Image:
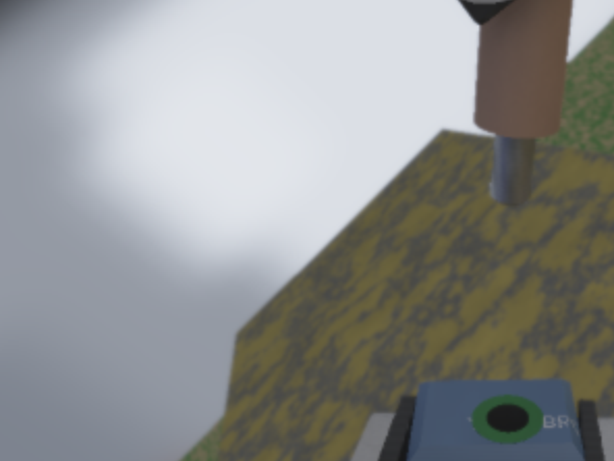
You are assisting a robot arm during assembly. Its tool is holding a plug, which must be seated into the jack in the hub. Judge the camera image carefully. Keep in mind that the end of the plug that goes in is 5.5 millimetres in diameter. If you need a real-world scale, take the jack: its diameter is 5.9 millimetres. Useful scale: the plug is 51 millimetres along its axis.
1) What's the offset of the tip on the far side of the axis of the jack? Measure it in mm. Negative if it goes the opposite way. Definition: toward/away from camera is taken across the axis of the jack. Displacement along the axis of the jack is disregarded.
8.1
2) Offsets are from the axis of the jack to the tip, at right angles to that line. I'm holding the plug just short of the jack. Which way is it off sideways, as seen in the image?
Left.
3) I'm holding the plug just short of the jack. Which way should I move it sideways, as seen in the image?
Right.
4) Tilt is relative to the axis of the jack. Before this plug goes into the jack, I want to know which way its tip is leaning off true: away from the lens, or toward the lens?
Away from the lens
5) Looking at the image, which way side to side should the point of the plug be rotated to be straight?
Right
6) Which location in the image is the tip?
(510, 200)
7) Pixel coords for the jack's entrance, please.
(507, 418)
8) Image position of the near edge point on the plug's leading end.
(509, 206)
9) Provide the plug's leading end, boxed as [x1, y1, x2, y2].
[496, 194, 523, 206]
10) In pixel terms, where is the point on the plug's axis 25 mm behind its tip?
(525, 16)
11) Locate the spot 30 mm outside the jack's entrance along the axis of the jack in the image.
(515, 213)
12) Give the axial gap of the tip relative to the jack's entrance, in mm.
28.6 mm
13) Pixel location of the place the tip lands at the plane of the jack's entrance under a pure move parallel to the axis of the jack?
(503, 381)
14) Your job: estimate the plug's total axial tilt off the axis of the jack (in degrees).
4°
